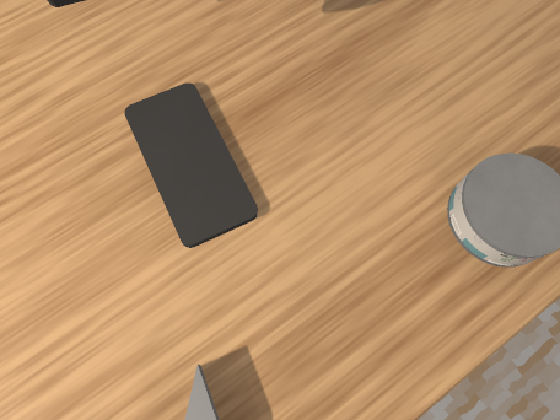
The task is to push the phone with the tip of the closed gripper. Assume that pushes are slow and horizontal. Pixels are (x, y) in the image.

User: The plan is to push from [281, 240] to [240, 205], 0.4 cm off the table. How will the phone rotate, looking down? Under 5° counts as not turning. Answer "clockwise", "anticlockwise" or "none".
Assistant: none
